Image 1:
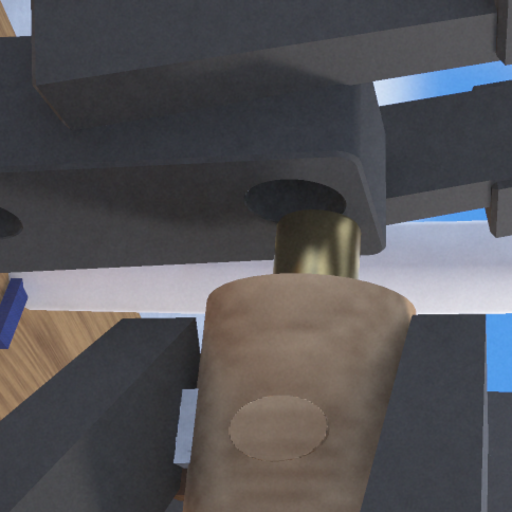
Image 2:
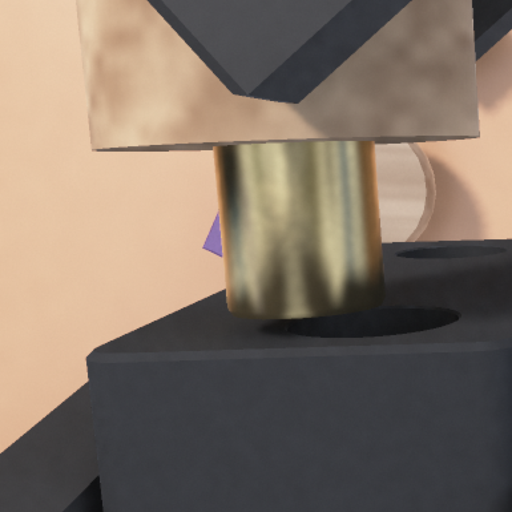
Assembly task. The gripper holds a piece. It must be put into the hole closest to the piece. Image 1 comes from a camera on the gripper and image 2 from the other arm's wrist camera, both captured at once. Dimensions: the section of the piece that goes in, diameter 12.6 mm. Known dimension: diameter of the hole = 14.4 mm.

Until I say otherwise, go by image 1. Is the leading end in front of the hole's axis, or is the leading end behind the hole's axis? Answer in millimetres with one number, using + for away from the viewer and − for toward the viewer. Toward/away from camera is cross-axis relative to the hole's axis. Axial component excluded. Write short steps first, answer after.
Image 1: leading end at (319, 226), hole at (295, 203)
Image 2: leading end at (308, 308), hole at (374, 320)
Let g be the gap along the axis, d the offset away from image 1's camera, and s the offset to the right in image 1
s ≈ 3.6 mm
In image 1 it looks 3.3 mm out along the axis: 0.89 g + 0.45 d - 0.01 s = 3.3
In image 2 it looks -5.3 mm across the axis (right is positive): -0.91 d - 0.42 s = -5.3
Solving: g = 1.6 mm, d = 4.2 mm
Answer: 4.2

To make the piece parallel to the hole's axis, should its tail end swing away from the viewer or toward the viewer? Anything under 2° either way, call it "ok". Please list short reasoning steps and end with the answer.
Leading end at (319, 226)
30 mm back along its center line: (306, 421)
If it were straight, that would be at (313, 420)
The difference has a component of 1.1 px away from the viewer
At about 1.64 px/mm, that's 1.1 / 1.64 = 0.7 mm
Its tail end leans asin(0.7 / 30) = 1° that way, so its leading end points toward the viewer
Answer: ok

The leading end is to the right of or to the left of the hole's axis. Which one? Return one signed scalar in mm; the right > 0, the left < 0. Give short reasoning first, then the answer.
Leading end at (319, 226), hole at (295, 203)
Gap along the axis ≈ 1.7 mm
Pushed straight in, it lands at (319, 217)
Its miss has a component of 24.5 px to the right
Scale that way ≈ 6.79 px/mm
Offset = 24.5 / 6.79 = 3.6 mm
Answer: 3.6

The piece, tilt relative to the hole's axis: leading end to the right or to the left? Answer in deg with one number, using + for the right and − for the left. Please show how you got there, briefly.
Leading end at (319, 226)
30 mm back along its center line: (306, 421)
If it were straight, that would be at (313, 420)
The difference has a component of 7.5 px to the left
At about 7.29 px/mm, that's 7.5 / 7.29 = 1.0 mm
Its tail end leans asin(1.0 / 30) = 2° that way, so its leading end points to the right
Answer: 2
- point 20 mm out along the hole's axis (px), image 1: (290, 331)
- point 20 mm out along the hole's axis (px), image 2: (358, 84)
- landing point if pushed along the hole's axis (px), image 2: (310, 328)
